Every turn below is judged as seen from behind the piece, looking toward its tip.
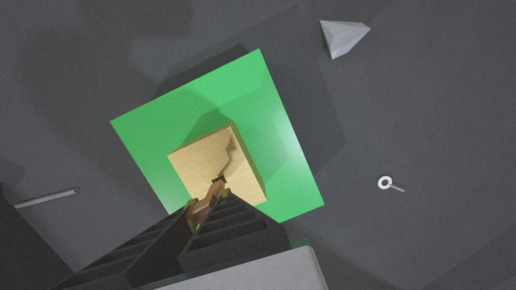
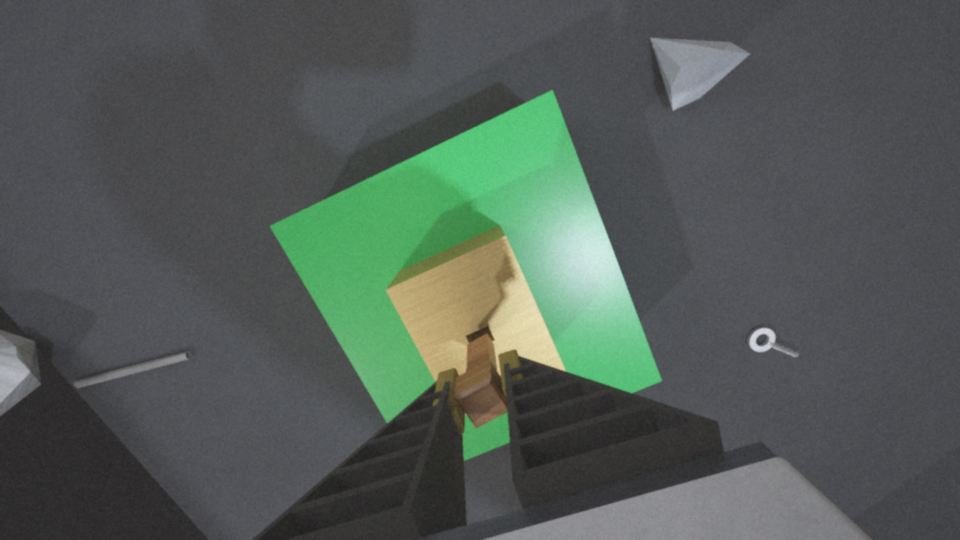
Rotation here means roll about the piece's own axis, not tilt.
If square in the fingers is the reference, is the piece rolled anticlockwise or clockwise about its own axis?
Anticlockwise
